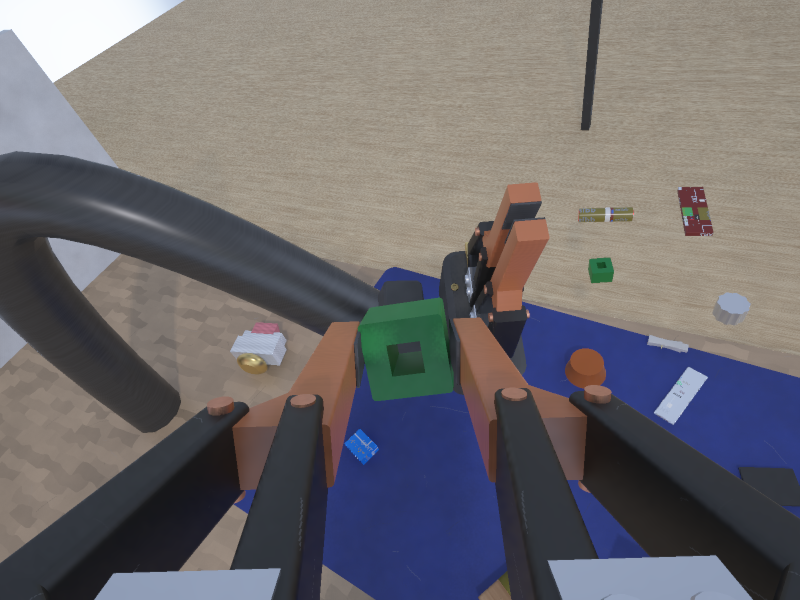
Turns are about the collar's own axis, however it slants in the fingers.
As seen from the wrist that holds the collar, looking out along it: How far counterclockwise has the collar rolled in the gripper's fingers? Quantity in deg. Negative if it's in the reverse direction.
8.4
